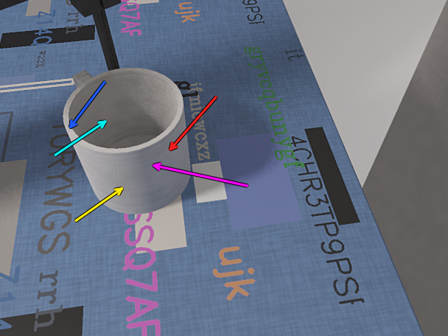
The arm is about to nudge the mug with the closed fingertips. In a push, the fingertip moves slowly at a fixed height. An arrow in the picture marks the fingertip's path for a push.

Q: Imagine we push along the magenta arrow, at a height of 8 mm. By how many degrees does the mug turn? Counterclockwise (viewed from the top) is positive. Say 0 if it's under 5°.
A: 0
